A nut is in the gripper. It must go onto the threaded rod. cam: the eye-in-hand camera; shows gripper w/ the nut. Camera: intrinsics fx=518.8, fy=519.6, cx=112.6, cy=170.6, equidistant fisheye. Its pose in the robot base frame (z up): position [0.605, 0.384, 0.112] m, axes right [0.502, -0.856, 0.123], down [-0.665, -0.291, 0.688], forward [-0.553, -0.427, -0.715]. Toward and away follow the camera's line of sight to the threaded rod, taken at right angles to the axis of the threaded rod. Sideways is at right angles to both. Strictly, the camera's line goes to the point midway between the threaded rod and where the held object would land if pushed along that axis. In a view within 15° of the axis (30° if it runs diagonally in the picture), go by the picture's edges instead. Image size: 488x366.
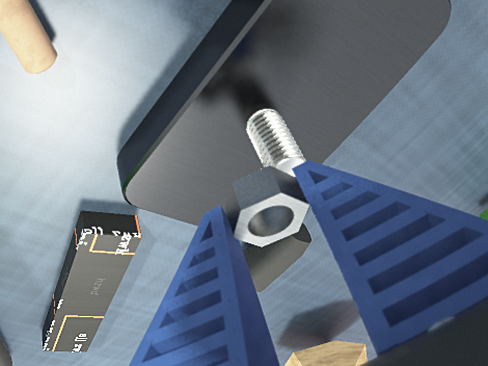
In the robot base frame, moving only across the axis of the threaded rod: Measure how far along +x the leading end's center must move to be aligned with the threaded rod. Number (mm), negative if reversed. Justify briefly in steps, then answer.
Move right ≈ 8.2 mm, along [0.87, -0.50, 0.00]
Move farther from the camera ≈ 2.6 mm, along [-0.50, -0.87, 0.00]
x: 8.2 × 0.87 + 2.6 × -0.5 = 5.8 mm
Answer: +5.8

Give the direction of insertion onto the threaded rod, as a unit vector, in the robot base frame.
[0.00, 0.00, -1.00]

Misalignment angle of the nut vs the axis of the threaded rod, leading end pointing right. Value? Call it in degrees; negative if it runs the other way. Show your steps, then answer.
Leading end at (260, 193)
10 mm back along its center line: (273, 226)
If it were straight, that would be at (274, 226)
The difference has a component of 1.8 px left
At about 4.55 px/mm, that's 1.8 / 4.55 = 0.4 mm
Its rear end leans asin(0.4 / 10) = 2° that way, so its leading end points right
Answer: +2

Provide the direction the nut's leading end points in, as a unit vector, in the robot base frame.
[0.03, -0.02, -1.00]

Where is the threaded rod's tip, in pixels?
(289, 172)

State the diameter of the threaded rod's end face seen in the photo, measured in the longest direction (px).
40

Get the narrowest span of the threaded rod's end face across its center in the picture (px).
25

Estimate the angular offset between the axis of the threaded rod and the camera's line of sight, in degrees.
51

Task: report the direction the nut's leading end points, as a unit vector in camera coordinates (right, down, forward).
[-0.09, -0.70, 0.70]

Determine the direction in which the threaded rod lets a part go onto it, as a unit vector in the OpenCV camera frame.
[-0.12, -0.69, 0.72]

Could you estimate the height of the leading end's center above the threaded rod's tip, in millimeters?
3.9

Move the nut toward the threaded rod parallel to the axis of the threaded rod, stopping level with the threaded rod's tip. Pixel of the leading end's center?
(255, 181)

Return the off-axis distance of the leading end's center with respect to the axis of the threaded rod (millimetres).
8.6
